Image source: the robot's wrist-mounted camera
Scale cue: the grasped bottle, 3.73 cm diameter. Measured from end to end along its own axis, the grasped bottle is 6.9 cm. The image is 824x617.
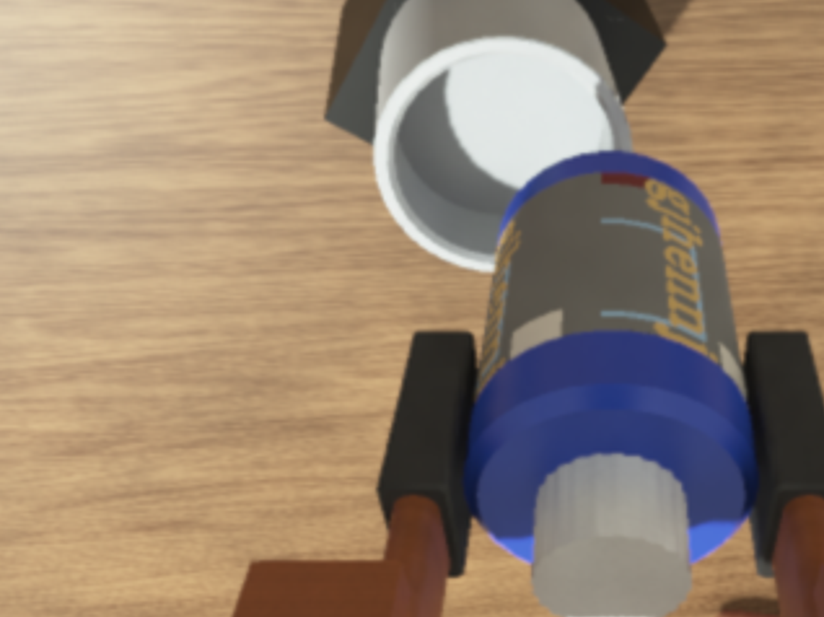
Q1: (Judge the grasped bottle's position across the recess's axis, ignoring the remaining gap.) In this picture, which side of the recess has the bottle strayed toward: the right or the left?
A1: It has strayed toward the right.
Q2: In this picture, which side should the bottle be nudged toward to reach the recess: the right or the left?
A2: It should be nudged toward the left.
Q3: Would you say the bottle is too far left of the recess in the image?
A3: No
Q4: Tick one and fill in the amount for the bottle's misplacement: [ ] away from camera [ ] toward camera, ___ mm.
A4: Away from camera, 3 mm
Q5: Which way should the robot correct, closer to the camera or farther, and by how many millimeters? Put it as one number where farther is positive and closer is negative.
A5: -3 mm
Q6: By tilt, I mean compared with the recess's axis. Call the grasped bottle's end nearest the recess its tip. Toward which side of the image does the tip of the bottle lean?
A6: Right
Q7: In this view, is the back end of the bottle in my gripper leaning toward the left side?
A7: Yes
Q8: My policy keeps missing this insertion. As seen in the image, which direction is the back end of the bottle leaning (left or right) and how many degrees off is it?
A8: Left, 8 degrees
